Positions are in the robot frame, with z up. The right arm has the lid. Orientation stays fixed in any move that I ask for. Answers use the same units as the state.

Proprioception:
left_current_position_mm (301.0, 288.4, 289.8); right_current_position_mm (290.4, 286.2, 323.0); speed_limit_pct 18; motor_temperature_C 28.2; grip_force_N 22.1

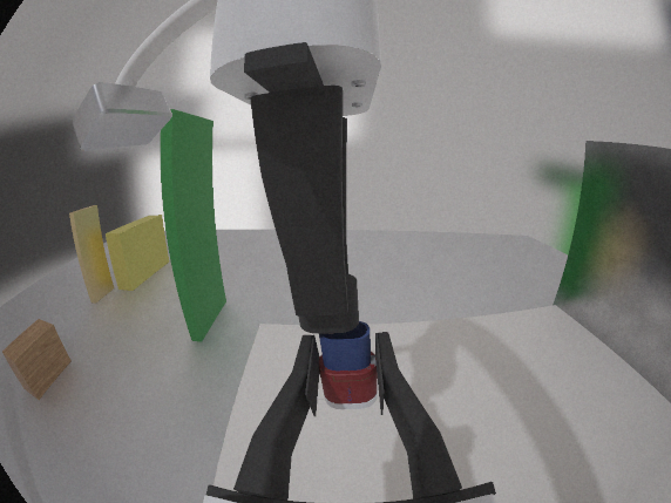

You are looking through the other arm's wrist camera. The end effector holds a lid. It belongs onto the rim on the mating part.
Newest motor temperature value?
28.2 C
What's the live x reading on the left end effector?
301.0
